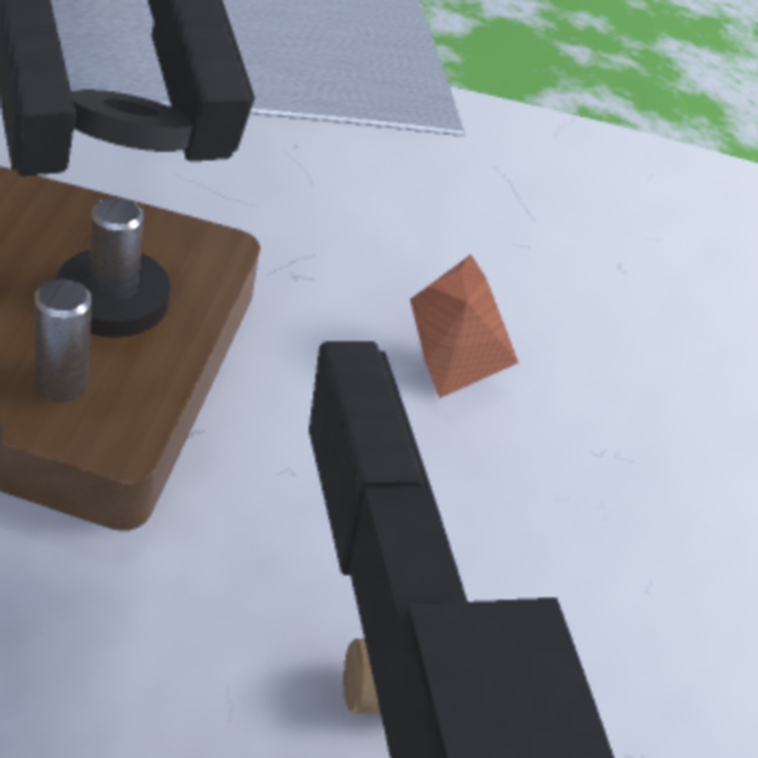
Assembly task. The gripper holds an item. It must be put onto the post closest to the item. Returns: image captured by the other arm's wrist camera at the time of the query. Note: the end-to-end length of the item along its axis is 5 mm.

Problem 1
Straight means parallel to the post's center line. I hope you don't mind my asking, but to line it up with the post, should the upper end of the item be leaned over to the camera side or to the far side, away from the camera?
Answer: Camera side
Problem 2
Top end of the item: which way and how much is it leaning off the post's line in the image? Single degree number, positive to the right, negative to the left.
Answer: 9°
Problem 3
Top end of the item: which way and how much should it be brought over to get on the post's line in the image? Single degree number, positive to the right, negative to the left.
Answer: -9°
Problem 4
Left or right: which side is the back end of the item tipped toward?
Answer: Right
